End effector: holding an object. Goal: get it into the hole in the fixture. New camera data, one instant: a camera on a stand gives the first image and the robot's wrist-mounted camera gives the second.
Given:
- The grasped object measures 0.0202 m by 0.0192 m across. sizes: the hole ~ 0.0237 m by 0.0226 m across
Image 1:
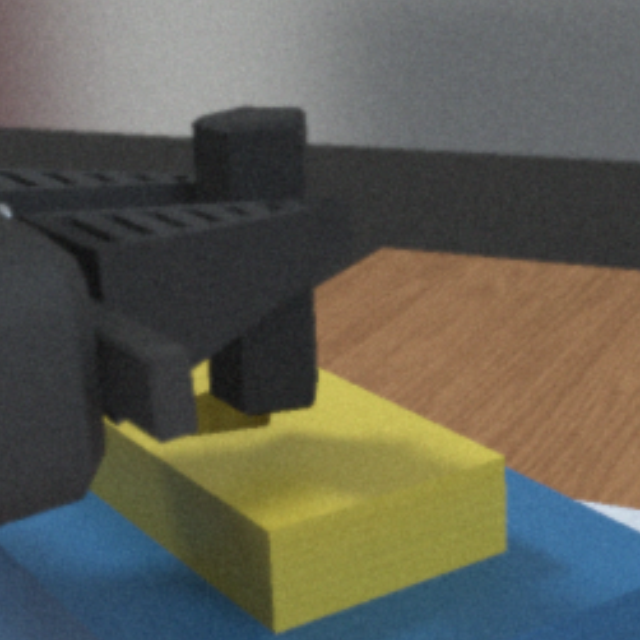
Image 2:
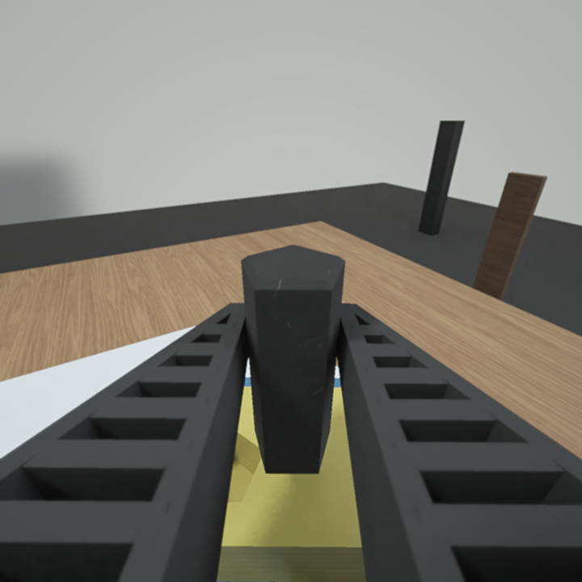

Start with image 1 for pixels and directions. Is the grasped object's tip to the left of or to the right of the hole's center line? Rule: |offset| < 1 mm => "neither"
right
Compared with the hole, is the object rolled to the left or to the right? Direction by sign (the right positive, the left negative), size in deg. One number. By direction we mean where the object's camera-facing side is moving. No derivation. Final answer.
0.0
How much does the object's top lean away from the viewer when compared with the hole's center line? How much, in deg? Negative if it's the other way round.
0.0
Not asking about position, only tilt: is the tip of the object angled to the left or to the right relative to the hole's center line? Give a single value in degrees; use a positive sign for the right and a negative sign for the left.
0.0
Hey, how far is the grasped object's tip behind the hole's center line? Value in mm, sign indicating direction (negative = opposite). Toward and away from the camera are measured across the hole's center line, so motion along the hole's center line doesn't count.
-17.5
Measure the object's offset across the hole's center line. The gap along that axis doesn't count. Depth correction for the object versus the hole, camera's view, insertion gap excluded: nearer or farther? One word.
farther
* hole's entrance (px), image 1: (219, 412)
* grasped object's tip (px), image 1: (269, 398)
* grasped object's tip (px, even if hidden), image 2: (292, 444)
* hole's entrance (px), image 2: (219, 463)
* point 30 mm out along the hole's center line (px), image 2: (206, 382)
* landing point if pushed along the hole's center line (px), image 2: (292, 465)
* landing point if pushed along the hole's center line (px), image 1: (271, 444)
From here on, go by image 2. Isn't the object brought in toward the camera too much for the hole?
Yes
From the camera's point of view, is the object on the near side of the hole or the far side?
The near side.
